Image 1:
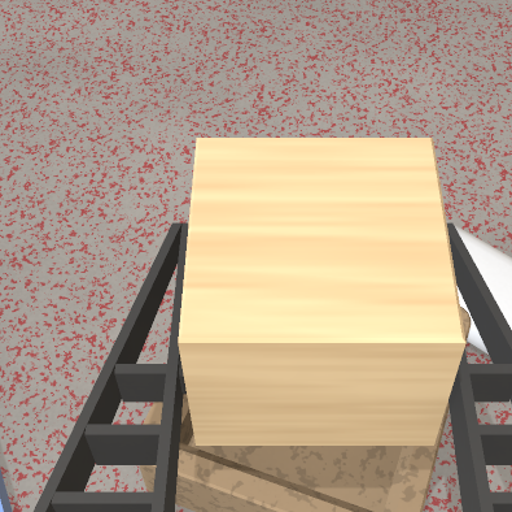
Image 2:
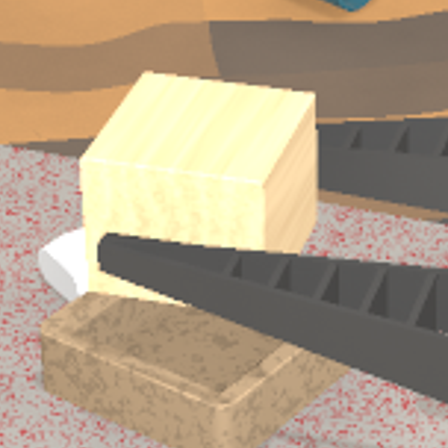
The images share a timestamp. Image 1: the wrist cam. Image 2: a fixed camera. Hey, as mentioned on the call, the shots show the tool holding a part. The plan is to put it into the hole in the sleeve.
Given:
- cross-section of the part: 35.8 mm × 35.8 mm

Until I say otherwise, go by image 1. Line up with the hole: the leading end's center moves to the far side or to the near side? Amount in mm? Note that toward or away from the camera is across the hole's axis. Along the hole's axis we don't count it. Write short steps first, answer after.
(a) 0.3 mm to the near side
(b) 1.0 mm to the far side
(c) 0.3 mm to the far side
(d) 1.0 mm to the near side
Image 1: leading end at (312, 343), hole at (311, 377)
Image 2: leading end at (205, 257), hole at (203, 310)
Let g be the gap along the axis, d the offset away from image 1's camera, and s the offset to the right in image 1
s ≈ -0.2 mm
In image 1 it looks 5.4 mm out along the axis: 0.48 g + 0.87 d = 5.4
In image 2 it looks 10.5 mm out along the axis: 0.83 g + 0.22 d + 0.51 s = 10.5
Solving: g = 13.0 mm, d = -1.0 mm
Answer: b

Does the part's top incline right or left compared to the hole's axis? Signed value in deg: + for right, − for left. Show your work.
Leading end at (312, 343)
30 mm back along its center line: (318, 228)
If it were straight, that would be at (318, 228)
The difference has a component of 0.0 px left
At about 7.28 px/mm, that's 0.0 / 7.28 = 0.0 mm
Its top leans asin(0.0 / 30) = 0° that way
Answer: 0

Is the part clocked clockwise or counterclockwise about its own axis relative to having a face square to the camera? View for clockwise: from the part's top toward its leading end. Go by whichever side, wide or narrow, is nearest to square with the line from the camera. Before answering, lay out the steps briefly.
Across its leading end, its midline runs from (205, 343) to (418, 343)
Square to the camera, that would run from (206, 337) to (418, 349)
So it's rolled about 4° counterclockwise
Answer: Counterclockwise

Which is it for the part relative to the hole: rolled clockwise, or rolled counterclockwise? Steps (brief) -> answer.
Across its leading end, its midline runs from (205, 343) to (418, 343)
Matched to the hole, that would run from (214, 312) to (415, 376)
So it's rolled about 20° counterclockwise
Answer: Counterclockwise

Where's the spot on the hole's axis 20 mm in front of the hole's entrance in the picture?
(314, 314)

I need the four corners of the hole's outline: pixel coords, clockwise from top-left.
(252, 268), (437, 324), (383, 510), (172, 435)

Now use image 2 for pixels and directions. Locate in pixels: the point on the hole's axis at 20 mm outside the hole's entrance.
(200, 225)

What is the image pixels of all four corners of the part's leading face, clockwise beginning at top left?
(151, 201), (314, 224), (264, 317), (91, 291)

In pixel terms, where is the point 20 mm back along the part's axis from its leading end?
(202, 169)

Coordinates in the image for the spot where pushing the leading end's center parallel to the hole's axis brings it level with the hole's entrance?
(207, 312)

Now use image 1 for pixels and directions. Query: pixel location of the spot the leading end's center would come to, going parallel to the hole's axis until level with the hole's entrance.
(310, 382)
